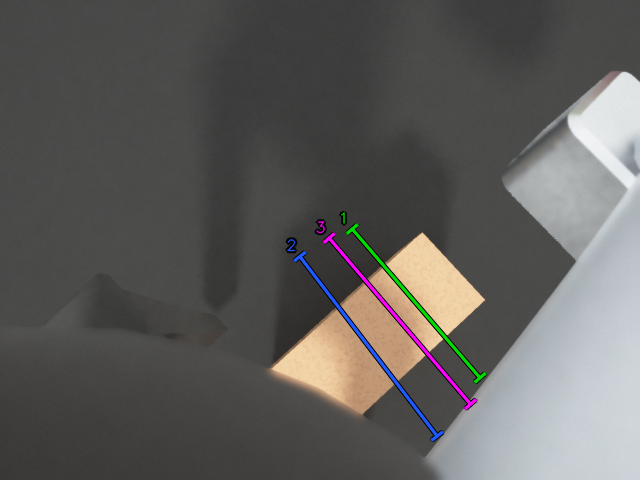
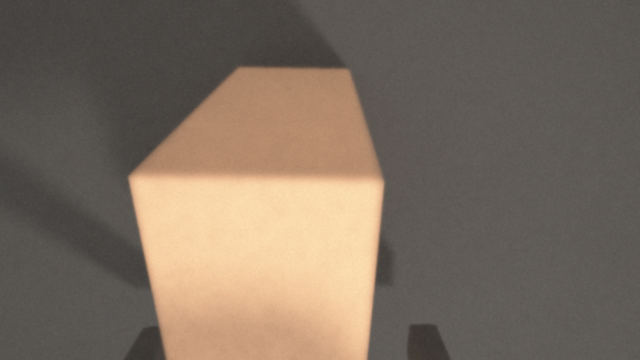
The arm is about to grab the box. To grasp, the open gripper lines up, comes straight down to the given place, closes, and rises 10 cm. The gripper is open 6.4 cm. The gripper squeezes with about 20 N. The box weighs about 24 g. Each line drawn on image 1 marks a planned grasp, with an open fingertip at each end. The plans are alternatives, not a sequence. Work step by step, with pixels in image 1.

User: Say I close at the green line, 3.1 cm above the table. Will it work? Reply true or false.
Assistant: Open fingertips: [352, 229] and [479, 377]
Way in: clear.
The fingers overlap it by 2.9 cm from their tips.
Width at the pads: 2.5 cm
Once gripped, the pads press on it head-on.
Weight: about 24 g
Center of mass: [363, 337], 2.1 cm horizontally from the middle of where it's gripped
The pads can hold that.
Answer: true

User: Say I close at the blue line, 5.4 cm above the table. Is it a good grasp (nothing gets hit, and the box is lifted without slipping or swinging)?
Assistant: Open fingertips: [299, 256] and [437, 436]
Way in: clear.
The fingers overlap it by 0.5 cm from their tips.
Width at the pads: 2.6 cm
Once gripped, the pads press on it head-on.
Weight: about 24 g
Center of mass: [363, 337], 0.1 cm horizontally from the middle of where it's gripped
The pads can hold that.
Answer: Yes.
